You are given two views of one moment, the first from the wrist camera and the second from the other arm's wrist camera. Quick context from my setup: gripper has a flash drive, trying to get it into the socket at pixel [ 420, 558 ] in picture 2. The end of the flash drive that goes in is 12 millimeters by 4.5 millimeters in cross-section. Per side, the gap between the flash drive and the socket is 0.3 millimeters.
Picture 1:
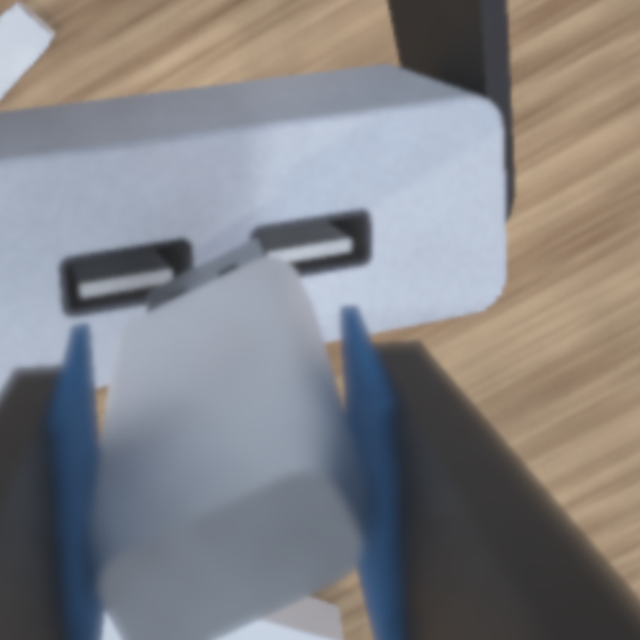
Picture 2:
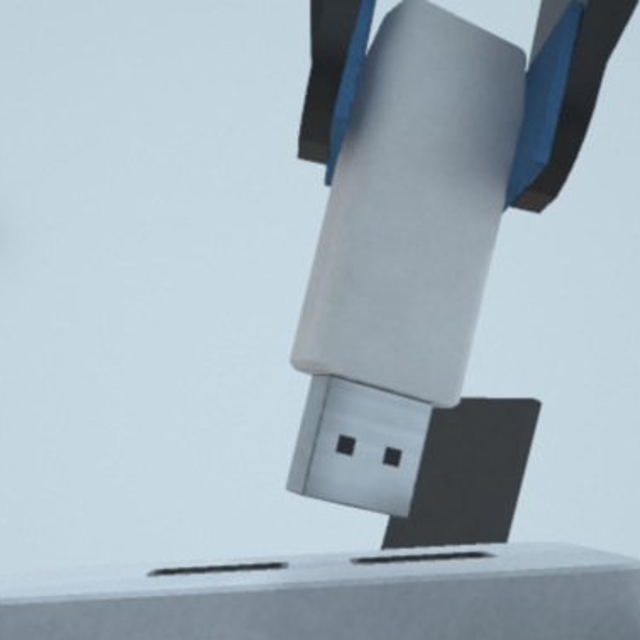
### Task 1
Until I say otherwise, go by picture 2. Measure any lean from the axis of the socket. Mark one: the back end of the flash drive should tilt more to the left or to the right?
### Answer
left

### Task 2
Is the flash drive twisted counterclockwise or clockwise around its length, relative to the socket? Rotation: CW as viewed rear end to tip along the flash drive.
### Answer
Counterclockwise

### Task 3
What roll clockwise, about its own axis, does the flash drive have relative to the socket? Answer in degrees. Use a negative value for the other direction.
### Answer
-23

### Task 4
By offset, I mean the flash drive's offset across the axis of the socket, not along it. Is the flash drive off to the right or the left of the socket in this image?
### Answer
The left

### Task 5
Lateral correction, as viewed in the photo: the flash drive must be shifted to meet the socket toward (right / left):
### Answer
Right

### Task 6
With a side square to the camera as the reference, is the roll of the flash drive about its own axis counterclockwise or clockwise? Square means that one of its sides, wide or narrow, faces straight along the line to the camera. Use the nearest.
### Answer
Counterclockwise

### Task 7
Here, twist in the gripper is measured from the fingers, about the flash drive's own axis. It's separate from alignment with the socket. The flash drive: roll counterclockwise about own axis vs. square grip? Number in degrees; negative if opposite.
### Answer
23

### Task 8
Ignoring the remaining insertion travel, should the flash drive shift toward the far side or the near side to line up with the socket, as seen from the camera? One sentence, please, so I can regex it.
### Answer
It should shift toward the far side.
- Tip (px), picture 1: (212, 283)
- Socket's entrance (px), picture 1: (128, 277)
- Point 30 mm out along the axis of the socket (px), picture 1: (222, 404)
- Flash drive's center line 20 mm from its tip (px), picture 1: (217, 364)
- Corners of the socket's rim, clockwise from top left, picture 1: (64, 263), (185, 243), (188, 290), (68, 311)
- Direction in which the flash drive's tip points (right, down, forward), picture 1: [-0.02, -0.12, 0.99]
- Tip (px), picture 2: (345, 504)
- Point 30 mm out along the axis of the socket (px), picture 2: (399, 263)
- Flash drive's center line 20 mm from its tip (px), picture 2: (390, 312)
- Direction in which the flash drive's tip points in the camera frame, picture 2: [-0.23, 0.97, -0.05]
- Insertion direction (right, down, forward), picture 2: [0.06, 0.99, -0.09]
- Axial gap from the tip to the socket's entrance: 5.7 mm
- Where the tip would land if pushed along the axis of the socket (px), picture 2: (349, 562)
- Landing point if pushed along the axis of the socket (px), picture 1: (195, 264)

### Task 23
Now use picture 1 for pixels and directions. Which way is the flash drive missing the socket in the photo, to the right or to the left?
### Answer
It's missing it to the right.

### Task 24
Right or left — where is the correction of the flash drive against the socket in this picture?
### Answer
Left

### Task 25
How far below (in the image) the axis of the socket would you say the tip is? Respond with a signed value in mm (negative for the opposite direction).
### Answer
-0.6
